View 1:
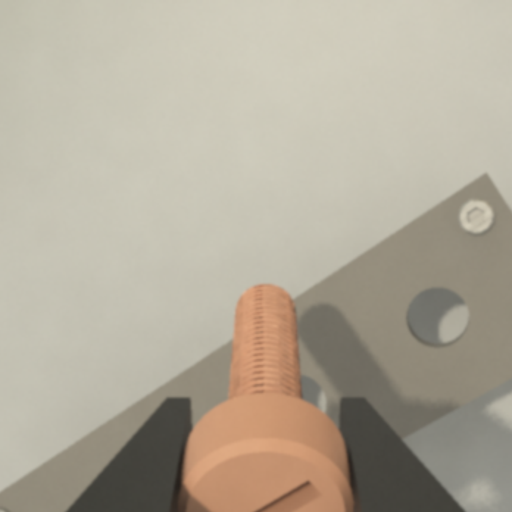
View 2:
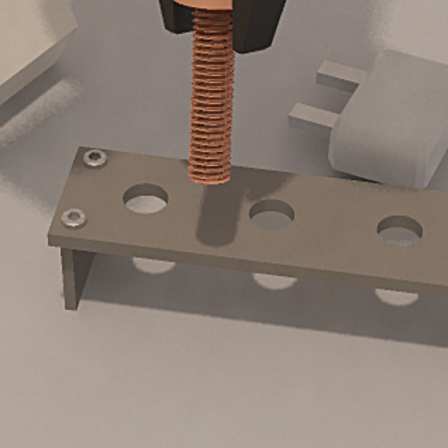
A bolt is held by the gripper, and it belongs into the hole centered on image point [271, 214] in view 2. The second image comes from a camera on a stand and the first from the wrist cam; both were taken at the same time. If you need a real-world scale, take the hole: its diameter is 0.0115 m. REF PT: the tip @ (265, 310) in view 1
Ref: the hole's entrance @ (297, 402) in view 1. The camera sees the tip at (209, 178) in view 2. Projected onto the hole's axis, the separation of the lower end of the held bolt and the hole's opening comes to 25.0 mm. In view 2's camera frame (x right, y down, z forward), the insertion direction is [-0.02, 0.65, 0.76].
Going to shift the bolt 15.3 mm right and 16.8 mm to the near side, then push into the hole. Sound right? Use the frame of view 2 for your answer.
Not yet. That move goes the wrong way. Swing the bolt's tail end 21° to the near side, pivoting on its tip. Shift the bolt 15.3 mm right and 16.8 mm to the far side. Then slide it straight in.
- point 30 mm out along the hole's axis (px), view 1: (260, 452)
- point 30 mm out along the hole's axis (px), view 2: (276, 117)
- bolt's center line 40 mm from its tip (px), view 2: (215, 3)
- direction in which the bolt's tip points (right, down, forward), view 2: [-0.04, 0.88, 0.47]
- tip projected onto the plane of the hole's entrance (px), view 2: (208, 258)
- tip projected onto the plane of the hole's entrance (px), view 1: (297, 288)
